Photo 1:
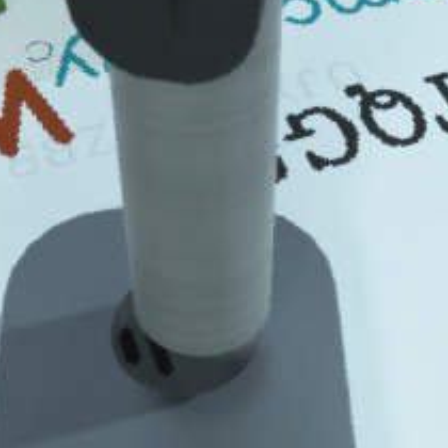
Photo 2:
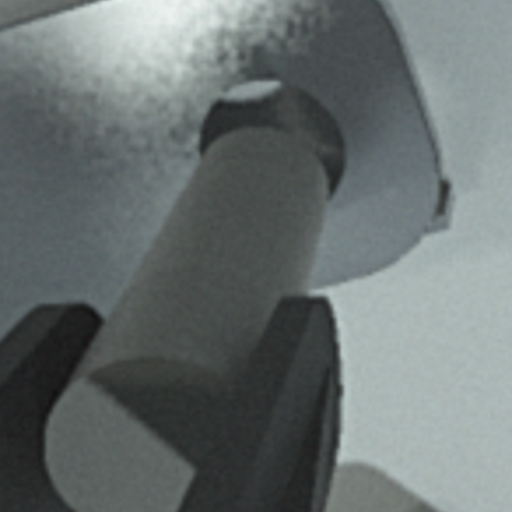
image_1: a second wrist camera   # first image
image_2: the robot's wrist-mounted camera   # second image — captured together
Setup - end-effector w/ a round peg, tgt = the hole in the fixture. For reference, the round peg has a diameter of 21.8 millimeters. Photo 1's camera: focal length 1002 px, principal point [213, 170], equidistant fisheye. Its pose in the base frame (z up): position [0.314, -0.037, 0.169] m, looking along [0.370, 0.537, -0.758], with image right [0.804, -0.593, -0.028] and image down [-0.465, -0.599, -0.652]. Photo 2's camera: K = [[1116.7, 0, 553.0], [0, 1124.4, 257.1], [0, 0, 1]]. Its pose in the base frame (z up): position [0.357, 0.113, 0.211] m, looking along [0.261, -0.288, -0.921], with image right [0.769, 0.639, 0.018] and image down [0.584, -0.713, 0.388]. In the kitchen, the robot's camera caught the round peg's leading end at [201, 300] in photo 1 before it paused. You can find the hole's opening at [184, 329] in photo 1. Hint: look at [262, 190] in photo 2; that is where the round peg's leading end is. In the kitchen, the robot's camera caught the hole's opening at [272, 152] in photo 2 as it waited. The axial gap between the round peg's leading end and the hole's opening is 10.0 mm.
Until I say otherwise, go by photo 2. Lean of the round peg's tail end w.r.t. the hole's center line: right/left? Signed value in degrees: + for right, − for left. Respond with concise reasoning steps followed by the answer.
Tip at [262, 190]
50 mm back along its center line: [211, 321]
If it were straight, that would be at [172, 325]
The difference has a component of 38.5 px right
At about 8.08 px/mm, that's 38.5 / 8.08 = 4.8 mm
Its tail end leans asin(4.8 / 50) = 6° that way, so its tip points left
Answer: 6
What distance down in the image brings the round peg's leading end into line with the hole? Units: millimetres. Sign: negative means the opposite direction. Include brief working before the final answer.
Tip at [262, 190], hole at [272, 152]
Gap along the axis ≈ 10.0 mm
Pushed straight in, it lands at [274, 171]
Its miss has a component of 18.5 px down in the image
Scale that way ≈ 5.58 px/mm
Offset = 18.5 / 5.58 = 3.3 mm
Answer: -3.3
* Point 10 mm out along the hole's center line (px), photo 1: [181, 297]
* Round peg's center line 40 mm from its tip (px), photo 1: [195, 109]
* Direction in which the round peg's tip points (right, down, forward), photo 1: [0.01, 0.72, 0.69]
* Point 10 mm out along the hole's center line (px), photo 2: [259, 171]
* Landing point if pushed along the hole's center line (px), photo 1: [204, 333]
